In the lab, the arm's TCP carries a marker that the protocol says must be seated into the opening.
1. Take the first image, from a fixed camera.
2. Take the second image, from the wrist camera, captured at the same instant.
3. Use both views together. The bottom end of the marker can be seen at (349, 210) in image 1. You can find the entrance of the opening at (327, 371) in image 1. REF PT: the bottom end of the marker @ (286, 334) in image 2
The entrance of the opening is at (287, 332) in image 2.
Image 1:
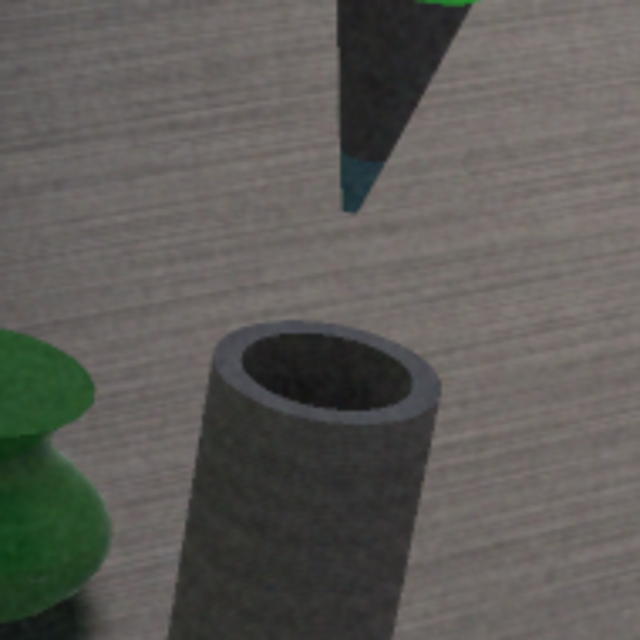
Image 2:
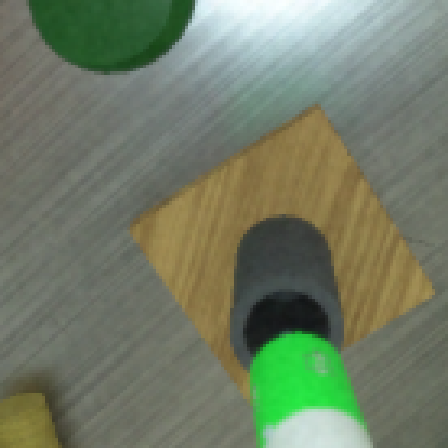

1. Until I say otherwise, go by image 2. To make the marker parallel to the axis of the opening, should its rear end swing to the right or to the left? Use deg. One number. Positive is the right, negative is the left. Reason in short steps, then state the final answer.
Leading end at (286, 334)
30 mm back along its center line: (303, 403)
If it were straight, that would be at (290, 405)
The difference has a component of 13.7 px to the right
At about 7.39 px/mm, that's 13.7 / 7.39 = 1.9 mm
Its rear end leans asin(1.9 / 30) = 4° that way, so its leading end points to the left
Answer: -4
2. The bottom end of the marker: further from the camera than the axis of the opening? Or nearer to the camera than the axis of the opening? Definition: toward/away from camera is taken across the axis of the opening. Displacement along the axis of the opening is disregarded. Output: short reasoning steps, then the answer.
Image 2: leading end at (286, 334), opening at (287, 332)
Image 1: leading end at (349, 210), opening at (327, 371)
Let g be the gap along the axis, d the offset away from image 2's camera, and s the offset to the right in image 2
s ≈ -0.2 mm
In image 2 it looks 0.3 mm out along the axis: 0.32 g + 0.95 d = 0.3
In image 1 it looks 13.2 mm out along the axis: 0.91 g - 0.41 d + 0.03 s = 13.2
Solving: g = 12.7 mm, d = -4.0 mm
Answer: nearer
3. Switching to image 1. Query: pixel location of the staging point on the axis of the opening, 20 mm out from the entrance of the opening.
(367, 144)
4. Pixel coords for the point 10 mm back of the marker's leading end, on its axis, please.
(378, 95)
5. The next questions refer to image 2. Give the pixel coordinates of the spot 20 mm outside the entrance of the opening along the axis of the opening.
(289, 373)
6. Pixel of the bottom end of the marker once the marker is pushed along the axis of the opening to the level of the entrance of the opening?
(284, 309)
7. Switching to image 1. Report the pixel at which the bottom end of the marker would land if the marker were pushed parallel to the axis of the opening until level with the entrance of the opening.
(324, 351)
